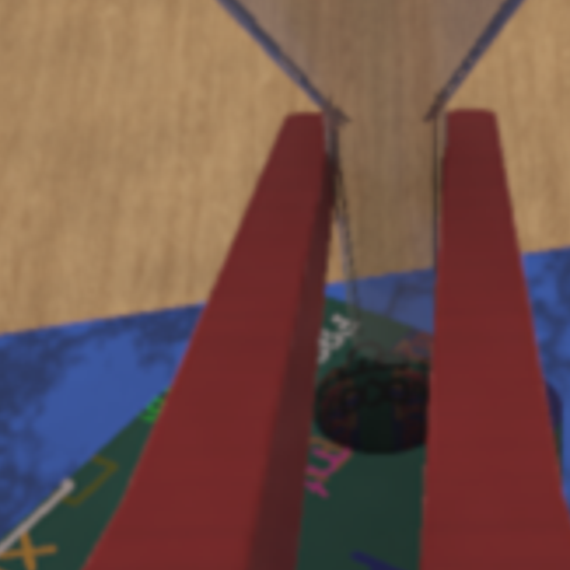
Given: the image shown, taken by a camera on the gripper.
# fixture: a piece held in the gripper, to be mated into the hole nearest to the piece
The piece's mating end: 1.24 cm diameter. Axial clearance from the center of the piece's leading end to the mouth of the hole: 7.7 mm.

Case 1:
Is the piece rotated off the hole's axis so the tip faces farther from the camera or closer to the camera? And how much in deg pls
0°
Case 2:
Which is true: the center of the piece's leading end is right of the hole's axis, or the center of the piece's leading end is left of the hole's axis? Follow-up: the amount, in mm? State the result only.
Right, 1.8 mm
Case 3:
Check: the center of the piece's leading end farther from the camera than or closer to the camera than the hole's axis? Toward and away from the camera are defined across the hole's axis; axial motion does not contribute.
Farther
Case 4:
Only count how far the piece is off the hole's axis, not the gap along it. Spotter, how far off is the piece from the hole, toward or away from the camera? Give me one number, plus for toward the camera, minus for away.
-2.2 mm
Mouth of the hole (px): [385, 402]
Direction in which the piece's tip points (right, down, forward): [0.01, 0.86, 0.51]
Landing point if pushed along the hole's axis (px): [400, 387]
